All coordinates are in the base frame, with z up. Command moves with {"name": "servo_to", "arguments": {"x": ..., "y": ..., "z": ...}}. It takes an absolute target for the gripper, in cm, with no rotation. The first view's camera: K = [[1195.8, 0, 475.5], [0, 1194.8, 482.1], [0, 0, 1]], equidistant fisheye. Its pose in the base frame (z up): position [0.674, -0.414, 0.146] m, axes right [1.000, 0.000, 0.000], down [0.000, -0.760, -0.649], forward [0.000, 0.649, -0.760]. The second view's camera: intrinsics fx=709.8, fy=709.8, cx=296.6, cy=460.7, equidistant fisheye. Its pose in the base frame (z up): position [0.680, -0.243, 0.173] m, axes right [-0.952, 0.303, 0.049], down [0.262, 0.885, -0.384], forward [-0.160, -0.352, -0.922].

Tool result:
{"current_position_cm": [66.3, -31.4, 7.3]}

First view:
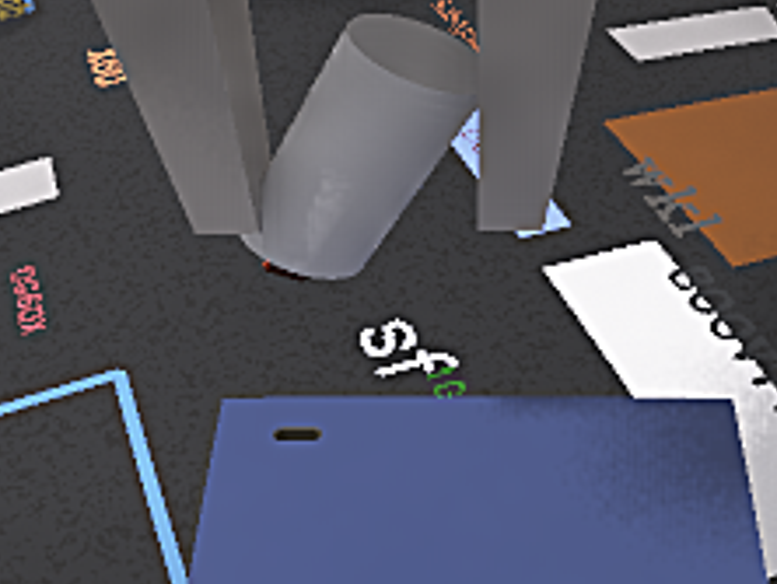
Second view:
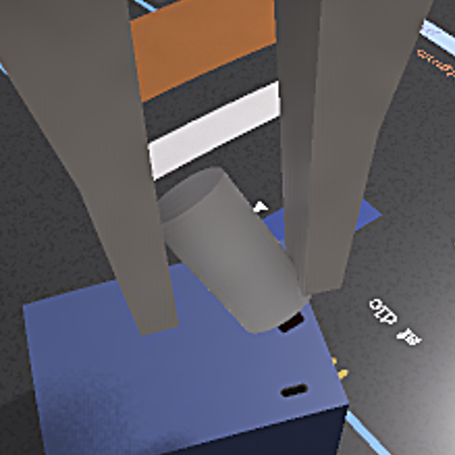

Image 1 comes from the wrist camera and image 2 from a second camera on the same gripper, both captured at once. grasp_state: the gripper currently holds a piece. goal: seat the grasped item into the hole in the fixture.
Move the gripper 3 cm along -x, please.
{"name": "servo_to", "arguments": {"x": 63.3, "y": -31.4, "z": 7.3}}

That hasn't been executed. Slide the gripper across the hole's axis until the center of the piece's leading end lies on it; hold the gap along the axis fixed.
{"name": "servo_to", "arguments": {"x": 66.2, "y": -31.4, "z": 7.3}}
